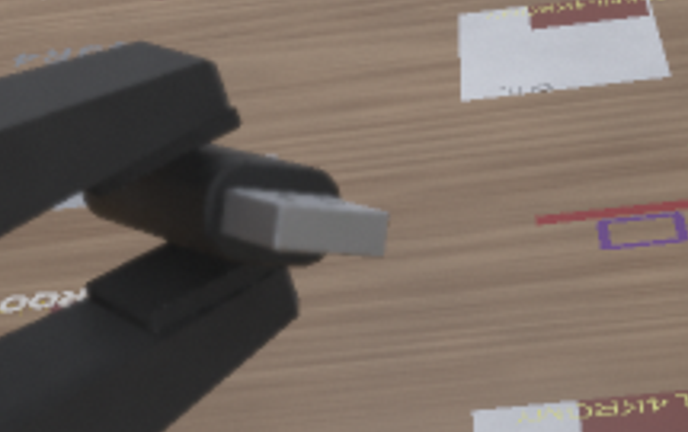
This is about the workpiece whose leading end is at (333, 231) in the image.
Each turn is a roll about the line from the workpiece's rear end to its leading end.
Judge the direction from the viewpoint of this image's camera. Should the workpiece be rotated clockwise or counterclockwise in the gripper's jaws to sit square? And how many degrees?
Counterclockwise, 30 degrees
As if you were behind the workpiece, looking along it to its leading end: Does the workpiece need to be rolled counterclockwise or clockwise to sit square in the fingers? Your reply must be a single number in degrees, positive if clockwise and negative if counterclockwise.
30
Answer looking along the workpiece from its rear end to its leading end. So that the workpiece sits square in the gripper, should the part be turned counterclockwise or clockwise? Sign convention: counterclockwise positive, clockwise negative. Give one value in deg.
-30
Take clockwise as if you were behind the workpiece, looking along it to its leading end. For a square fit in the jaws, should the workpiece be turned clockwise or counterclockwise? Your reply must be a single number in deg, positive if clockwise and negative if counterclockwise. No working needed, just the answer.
30
